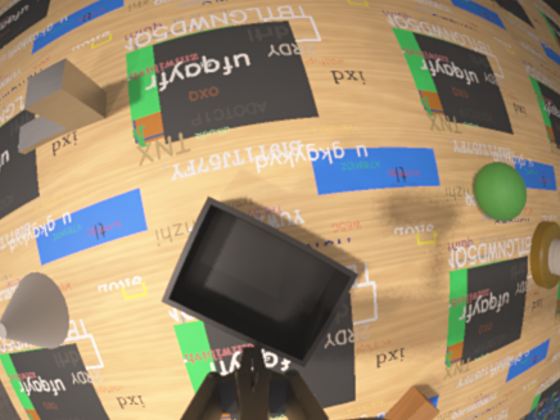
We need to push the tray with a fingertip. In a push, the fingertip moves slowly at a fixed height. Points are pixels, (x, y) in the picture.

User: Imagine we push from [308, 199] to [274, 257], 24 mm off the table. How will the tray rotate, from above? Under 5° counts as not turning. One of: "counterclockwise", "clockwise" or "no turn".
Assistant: no turn
